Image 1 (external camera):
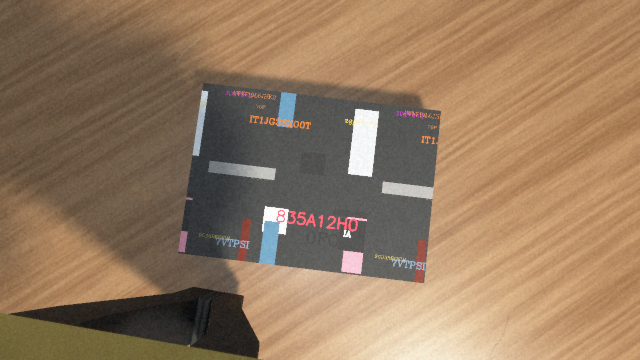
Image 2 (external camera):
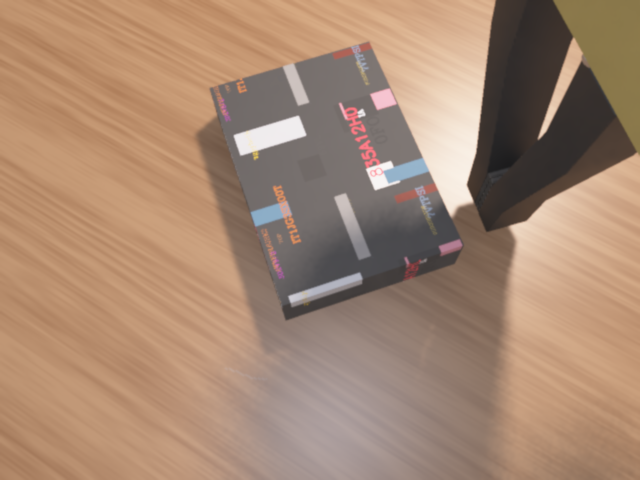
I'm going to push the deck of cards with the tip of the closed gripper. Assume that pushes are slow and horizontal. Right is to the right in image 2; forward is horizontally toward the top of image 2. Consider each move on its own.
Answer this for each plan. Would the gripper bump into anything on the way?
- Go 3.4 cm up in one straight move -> No
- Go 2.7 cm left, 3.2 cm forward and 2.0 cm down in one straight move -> Yes
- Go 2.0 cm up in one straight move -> No
